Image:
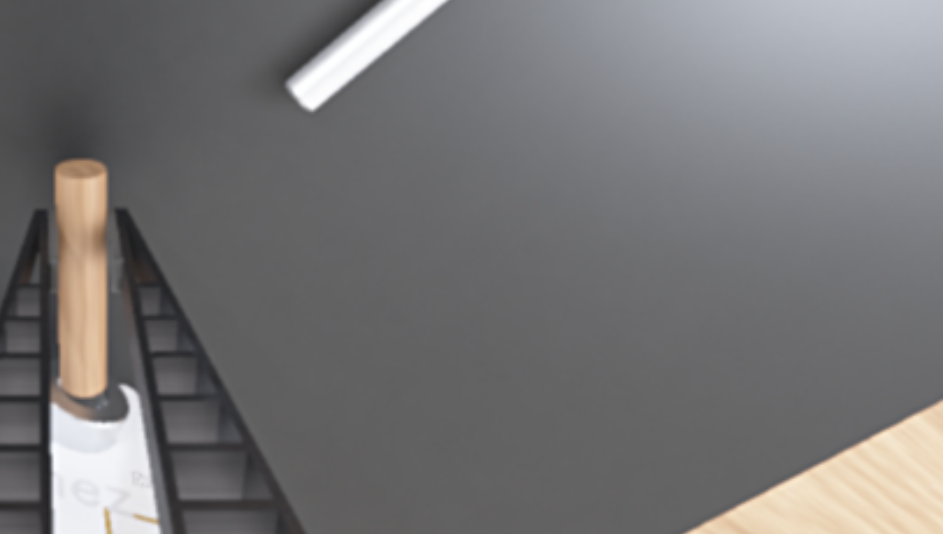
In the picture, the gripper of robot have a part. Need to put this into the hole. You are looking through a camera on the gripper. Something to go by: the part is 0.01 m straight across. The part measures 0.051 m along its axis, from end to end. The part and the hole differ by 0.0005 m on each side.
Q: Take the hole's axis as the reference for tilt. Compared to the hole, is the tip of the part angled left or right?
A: Right.
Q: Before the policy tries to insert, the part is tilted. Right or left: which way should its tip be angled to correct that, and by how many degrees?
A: Left, 20 degrees
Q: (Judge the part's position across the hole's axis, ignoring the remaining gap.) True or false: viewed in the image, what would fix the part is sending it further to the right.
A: True
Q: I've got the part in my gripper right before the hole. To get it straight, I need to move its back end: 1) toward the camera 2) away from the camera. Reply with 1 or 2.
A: 2
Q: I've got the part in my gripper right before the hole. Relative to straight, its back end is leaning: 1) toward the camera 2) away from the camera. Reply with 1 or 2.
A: 1
